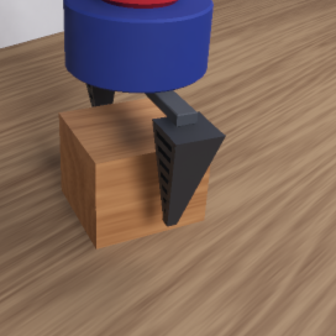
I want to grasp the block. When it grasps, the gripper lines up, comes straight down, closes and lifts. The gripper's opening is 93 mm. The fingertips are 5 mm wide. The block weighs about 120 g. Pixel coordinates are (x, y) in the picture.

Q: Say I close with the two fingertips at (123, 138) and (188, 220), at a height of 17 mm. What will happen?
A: It's held firmly, and lifts cleanly.
